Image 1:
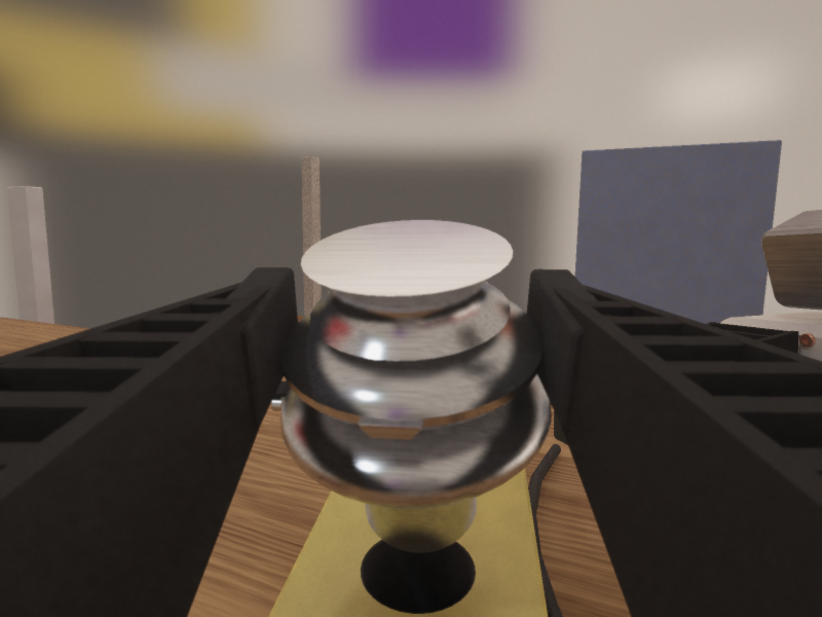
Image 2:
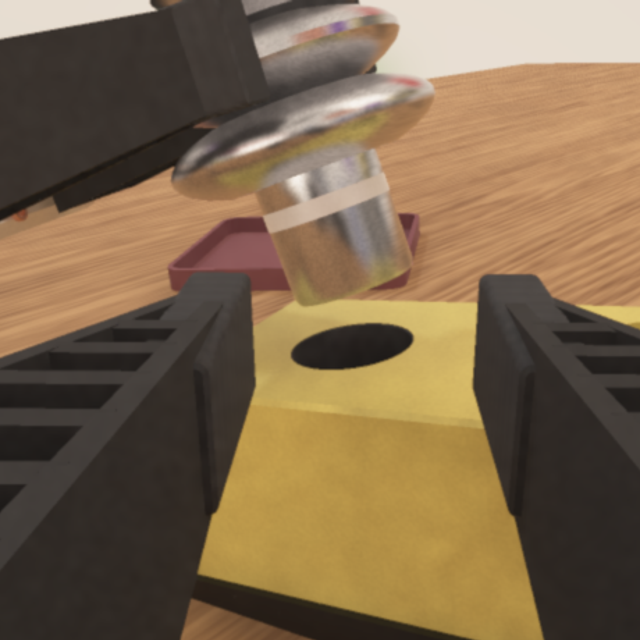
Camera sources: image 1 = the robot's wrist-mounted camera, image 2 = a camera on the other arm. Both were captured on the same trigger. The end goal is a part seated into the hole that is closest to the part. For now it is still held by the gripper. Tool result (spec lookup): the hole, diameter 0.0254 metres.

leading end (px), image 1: [421, 507]
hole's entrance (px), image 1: [417, 567]
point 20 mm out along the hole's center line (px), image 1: [418, 489]
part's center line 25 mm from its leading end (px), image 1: [416, 420]
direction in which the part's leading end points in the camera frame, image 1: [0.05, 0.89, 0.45]
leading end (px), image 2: [355, 284]
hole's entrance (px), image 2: [352, 344]
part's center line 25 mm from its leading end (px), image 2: [312, 165]
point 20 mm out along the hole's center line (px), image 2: [338, 253]
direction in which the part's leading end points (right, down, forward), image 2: [0.33, 0.92, 0.20]
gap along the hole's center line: 14 mm
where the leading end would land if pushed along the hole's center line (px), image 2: [364, 346]
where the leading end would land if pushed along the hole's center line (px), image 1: [420, 558]

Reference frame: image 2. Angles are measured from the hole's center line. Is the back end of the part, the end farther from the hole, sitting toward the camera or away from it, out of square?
Away from it

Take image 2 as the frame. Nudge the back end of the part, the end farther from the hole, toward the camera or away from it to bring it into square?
Toward the camera

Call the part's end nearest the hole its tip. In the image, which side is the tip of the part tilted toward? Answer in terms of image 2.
Right

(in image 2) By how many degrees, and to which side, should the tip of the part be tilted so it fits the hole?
11° to the left

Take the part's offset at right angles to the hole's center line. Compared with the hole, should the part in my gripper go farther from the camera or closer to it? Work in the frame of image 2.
It should go farther from the camera.

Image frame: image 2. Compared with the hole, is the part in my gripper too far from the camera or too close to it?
It's too close to the camera.

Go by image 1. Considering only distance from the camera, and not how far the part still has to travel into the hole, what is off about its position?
It is too far from the camera

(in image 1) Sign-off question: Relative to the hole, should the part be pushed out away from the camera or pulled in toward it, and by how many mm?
In toward the camera, 3 mm

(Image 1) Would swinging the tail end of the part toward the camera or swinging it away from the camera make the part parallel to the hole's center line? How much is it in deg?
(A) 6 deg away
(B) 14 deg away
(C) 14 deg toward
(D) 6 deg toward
B

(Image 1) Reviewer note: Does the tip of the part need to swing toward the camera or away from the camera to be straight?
The tip needs to swing 14° toward the camera.
